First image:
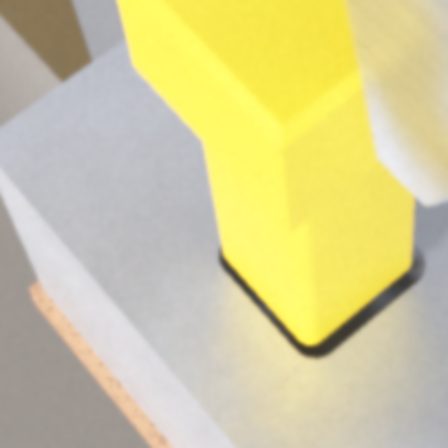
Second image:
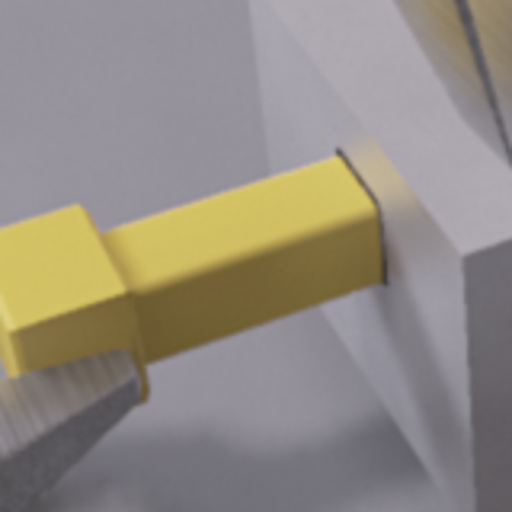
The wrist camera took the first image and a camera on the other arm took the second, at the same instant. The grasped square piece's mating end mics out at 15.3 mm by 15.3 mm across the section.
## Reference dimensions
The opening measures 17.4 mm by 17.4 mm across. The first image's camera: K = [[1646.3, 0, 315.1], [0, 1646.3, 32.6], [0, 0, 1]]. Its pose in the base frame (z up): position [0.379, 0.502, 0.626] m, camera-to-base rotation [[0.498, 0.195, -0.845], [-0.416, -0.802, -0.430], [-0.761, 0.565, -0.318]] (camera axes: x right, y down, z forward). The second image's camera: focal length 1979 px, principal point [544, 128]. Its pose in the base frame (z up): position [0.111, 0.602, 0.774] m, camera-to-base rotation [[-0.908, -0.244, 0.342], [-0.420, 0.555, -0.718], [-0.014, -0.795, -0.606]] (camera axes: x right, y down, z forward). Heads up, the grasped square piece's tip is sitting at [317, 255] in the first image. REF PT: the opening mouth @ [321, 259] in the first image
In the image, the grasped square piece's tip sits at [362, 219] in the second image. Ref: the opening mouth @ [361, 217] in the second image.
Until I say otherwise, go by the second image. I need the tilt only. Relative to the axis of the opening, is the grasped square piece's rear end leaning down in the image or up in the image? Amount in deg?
0°
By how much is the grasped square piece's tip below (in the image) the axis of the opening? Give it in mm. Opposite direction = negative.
+0.3
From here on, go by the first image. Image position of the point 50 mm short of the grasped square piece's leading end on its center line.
[300, 8]
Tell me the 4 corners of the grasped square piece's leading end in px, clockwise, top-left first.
[222, 249], [324, 170], [412, 261], [309, 346]
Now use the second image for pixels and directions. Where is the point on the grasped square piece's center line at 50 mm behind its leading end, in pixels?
[38, 328]
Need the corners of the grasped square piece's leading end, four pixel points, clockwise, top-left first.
[339, 155], [378, 209], [384, 283], [346, 228]
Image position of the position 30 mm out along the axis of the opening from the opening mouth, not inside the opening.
[172, 281]
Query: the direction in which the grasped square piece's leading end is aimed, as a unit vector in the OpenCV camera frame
[0.88, -0.29, 0.36]
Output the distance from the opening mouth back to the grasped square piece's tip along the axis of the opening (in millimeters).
0.2 mm
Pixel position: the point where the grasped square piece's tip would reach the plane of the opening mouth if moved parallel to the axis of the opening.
[363, 218]
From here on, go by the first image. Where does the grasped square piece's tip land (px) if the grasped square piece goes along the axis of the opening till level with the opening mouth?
[317, 256]
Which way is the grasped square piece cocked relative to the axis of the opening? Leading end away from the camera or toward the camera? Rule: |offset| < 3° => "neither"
neither
